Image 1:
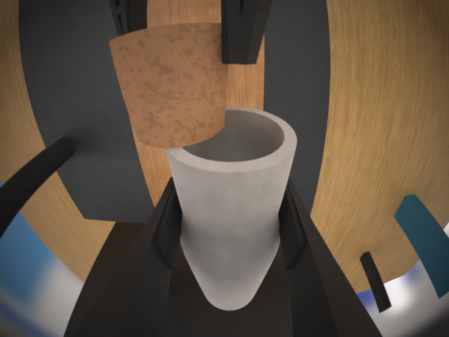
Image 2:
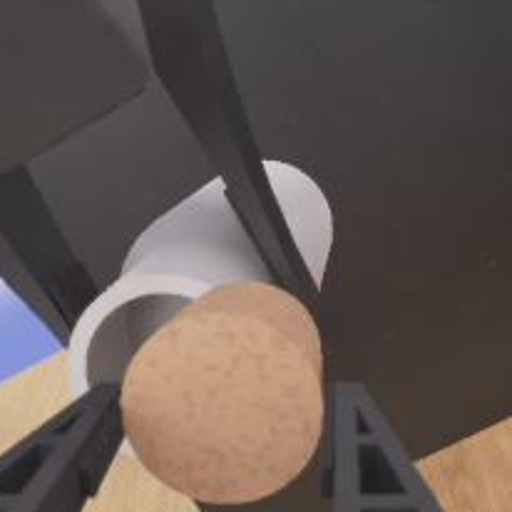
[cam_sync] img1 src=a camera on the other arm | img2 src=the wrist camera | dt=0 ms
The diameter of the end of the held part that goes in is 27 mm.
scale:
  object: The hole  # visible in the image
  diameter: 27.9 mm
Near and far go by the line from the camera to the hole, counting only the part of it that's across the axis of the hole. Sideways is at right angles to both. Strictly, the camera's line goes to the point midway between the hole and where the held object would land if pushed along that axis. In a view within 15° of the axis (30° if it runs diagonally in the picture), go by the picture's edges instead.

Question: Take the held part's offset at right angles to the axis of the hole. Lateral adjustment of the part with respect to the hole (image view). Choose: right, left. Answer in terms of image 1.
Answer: Right
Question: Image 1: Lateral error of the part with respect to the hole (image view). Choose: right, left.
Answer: Left
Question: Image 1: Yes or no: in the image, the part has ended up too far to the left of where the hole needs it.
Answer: Yes
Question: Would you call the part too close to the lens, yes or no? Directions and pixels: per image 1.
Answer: No
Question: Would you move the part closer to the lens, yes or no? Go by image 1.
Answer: Yes
